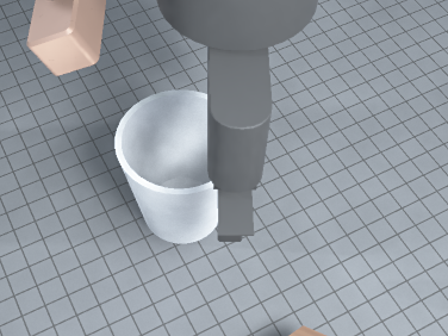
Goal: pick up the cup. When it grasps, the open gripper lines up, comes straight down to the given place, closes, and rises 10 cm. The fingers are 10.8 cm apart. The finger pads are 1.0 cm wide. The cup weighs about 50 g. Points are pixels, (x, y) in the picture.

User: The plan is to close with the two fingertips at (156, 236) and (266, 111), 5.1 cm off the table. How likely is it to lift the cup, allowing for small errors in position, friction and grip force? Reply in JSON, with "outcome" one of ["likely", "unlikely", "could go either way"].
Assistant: {"outcome": "could go either way"}
